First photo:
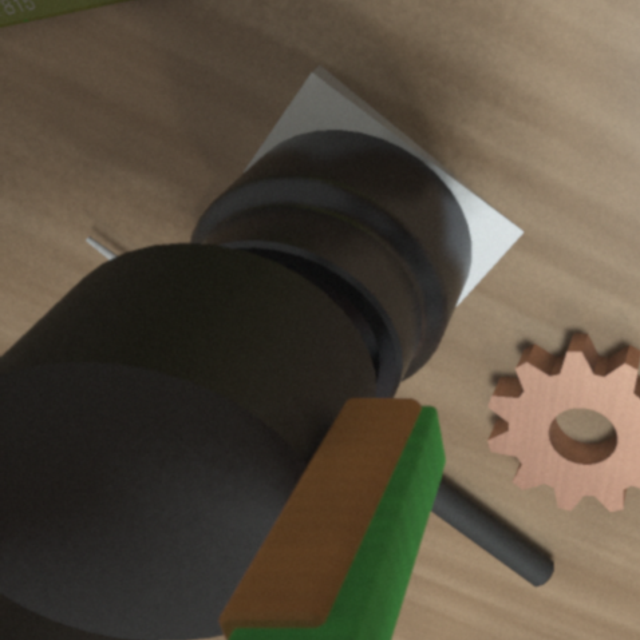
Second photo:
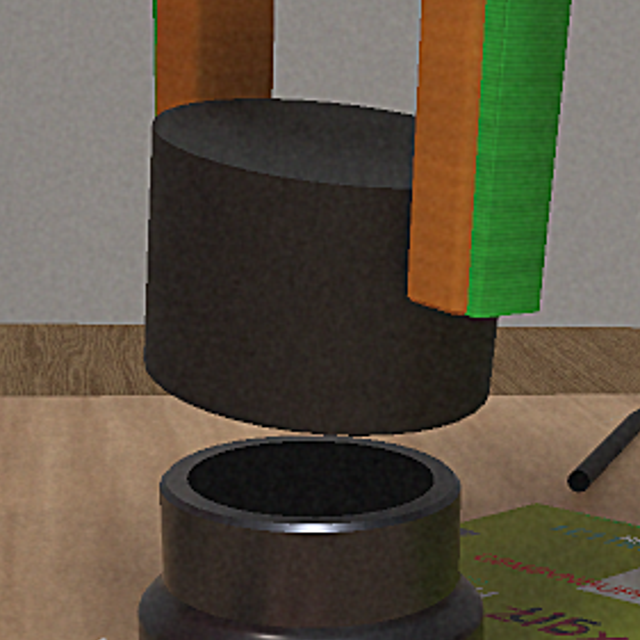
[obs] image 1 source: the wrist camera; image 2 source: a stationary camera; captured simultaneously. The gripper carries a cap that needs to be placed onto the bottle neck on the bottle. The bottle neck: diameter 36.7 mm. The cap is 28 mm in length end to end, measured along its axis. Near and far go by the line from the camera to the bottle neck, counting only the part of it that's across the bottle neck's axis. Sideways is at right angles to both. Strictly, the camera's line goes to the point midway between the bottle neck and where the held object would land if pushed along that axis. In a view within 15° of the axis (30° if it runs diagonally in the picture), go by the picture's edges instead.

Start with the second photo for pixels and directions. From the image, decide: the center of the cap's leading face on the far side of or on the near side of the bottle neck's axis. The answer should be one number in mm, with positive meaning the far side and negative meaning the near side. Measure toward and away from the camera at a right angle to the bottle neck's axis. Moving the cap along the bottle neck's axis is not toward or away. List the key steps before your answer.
The second photo: leading end at (318, 374), bottle neck at (311, 476)
The first photo: leading end at (221, 376), bottle neck at (280, 349)
Let g be the gap along the axis, d the offset away from the second photo's camera, and s the offset to the right in the second photo
s ≈ 0.9 mm
In the second photo it looks 12.4 mm out along the axis: 0.95 g + 0.31 d = 12.4
In the first photo it looks -4.3 mm across the axis (right is positive): -1.0 d - 0.08 s = -4.3
Solving: g = 11.7 mm, d = 4.2 mm
Answer: +4.2

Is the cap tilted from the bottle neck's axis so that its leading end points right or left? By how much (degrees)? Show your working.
Leading end at (318, 374)
20 mm back along its center line: (331, 212)
If it were straight, that would be at (317, 209)
The difference has a component of 13.4 px right
At about 8.52 px/mm, that's 13.4 / 8.52 = 1.6 mm
Its rear end leans asin(1.6 / 20) = 5° that way, so its leading end points left
Answer: Left, 5°

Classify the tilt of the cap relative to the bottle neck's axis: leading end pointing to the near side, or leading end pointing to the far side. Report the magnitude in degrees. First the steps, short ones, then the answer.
If it were straight, the cap would be seen about 75° from end-on
It's seen about 71° from end-on
Its rear end leans 75 - 71 = 4° to the near side, so its leading end points to the far side
Answer: Far side, 4°
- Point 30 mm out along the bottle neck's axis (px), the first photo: (187, 482)
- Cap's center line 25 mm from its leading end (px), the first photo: (147, 496)
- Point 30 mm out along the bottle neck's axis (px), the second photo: (309, 230)
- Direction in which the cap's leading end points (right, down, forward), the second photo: [-0.13, 0.89, 0.44]
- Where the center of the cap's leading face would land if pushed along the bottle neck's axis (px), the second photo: (319, 466)
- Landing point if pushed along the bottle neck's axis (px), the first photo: (256, 331)

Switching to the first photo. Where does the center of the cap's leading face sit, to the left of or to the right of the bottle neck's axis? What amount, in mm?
Left, 4.4 mm

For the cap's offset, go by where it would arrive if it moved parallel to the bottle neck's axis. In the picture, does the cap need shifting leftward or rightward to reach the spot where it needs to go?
It needs shifting rightward.
